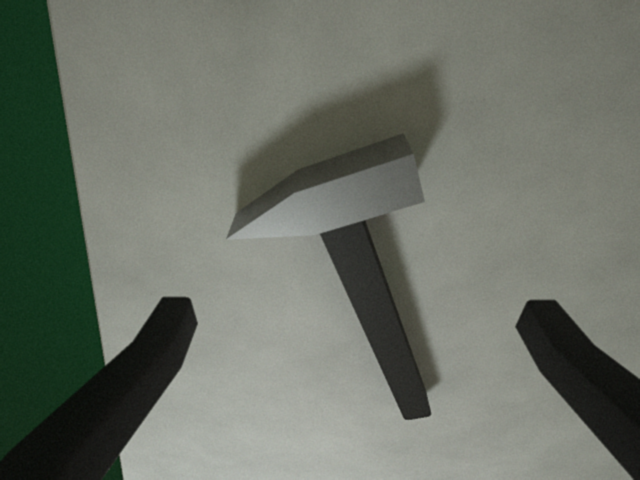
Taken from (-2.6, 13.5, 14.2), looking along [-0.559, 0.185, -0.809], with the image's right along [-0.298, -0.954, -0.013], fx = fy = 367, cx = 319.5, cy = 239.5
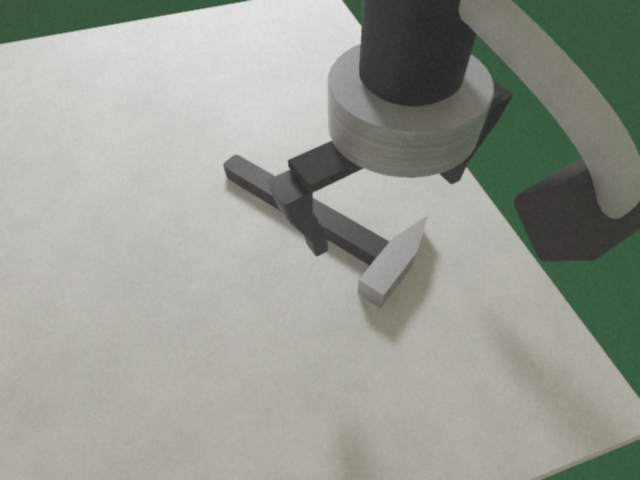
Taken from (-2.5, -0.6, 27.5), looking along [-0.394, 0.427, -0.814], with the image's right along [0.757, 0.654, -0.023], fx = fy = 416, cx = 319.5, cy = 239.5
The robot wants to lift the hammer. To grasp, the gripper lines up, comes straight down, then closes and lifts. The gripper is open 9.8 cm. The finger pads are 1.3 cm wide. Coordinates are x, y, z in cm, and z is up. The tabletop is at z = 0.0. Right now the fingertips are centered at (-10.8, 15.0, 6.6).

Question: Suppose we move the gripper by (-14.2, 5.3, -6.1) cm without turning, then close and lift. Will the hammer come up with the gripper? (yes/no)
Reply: no

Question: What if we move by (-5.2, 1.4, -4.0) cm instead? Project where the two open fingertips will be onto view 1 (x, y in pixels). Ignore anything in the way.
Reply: (246, 328) and (453, 330)

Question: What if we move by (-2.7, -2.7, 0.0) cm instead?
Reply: (307, 349) and (607, 352)

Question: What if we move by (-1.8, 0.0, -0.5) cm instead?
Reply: (225, 336) and (513, 339)
